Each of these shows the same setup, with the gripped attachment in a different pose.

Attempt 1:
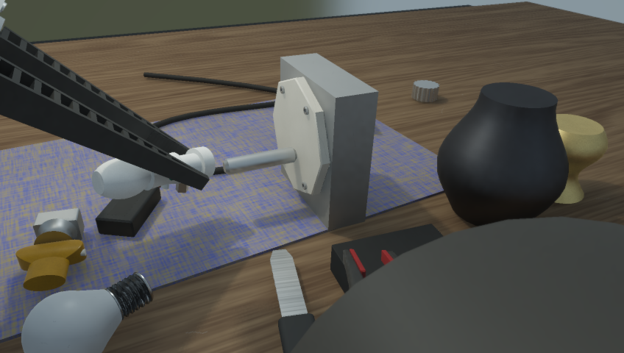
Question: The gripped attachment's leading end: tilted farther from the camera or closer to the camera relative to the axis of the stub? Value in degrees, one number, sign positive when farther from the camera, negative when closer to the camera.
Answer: +28
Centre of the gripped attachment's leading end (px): (205, 162)
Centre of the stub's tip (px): (224, 167)

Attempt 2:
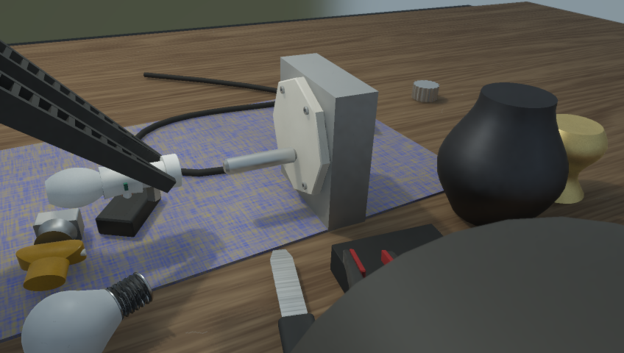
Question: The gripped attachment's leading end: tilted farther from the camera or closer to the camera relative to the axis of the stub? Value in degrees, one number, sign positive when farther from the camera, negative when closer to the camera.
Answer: +3
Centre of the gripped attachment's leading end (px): (178, 170)
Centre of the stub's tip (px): (224, 167)

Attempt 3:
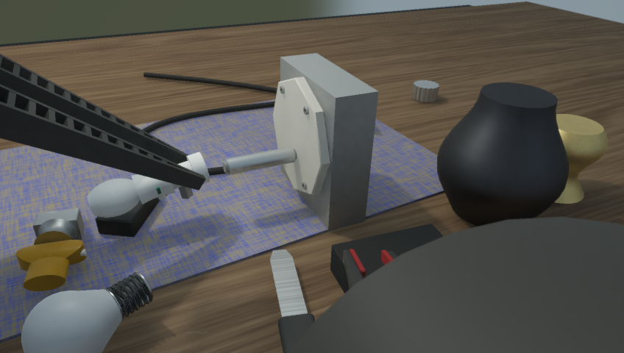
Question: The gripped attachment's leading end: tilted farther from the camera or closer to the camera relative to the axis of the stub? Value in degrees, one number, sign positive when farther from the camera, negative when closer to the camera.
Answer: -4
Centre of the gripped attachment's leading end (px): (204, 166)
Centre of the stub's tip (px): (224, 167)

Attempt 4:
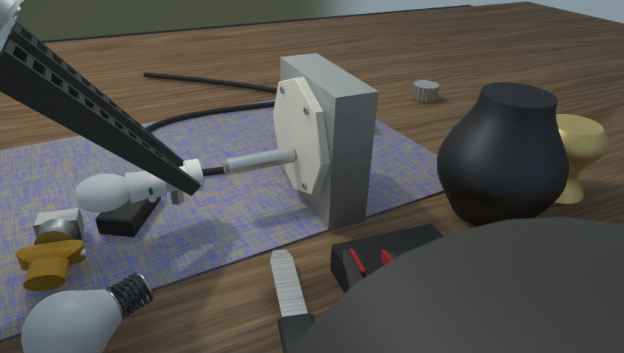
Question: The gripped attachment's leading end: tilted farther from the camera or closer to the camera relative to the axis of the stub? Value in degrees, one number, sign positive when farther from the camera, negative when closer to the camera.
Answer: 0
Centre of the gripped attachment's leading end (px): (200, 174)
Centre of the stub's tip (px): (224, 167)

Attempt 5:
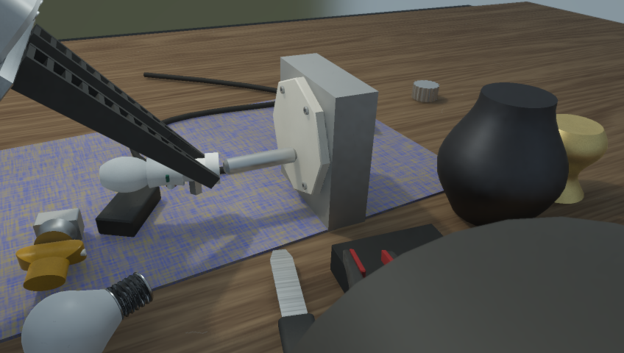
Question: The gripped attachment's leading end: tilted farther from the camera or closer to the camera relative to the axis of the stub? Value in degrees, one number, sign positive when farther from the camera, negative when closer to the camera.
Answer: -12
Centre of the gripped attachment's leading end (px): (219, 168)
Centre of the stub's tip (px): (224, 167)

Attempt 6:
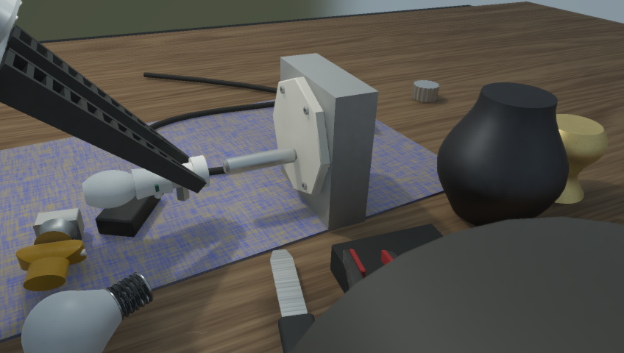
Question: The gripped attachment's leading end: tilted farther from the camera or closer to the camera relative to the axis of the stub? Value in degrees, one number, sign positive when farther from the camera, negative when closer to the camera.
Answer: 0
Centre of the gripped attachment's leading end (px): (205, 171)
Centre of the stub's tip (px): (224, 167)

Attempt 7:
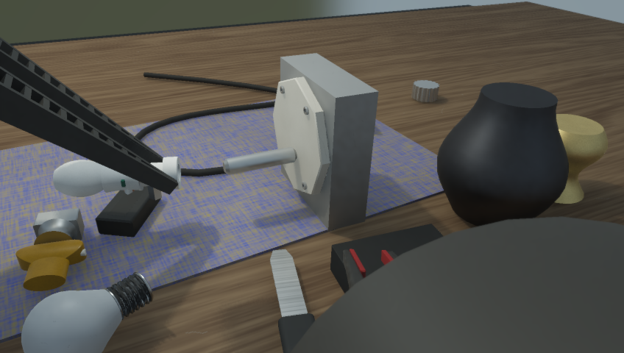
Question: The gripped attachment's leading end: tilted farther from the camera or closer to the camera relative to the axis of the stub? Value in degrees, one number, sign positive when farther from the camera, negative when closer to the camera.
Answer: -13
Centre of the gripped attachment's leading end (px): (179, 172)
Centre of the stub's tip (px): (224, 167)

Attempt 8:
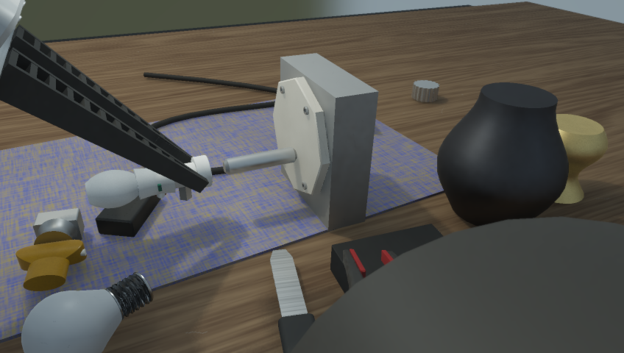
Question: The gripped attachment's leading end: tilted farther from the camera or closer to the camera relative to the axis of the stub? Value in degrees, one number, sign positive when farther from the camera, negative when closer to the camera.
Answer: 0
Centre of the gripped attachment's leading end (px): (208, 170)
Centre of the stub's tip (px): (224, 167)
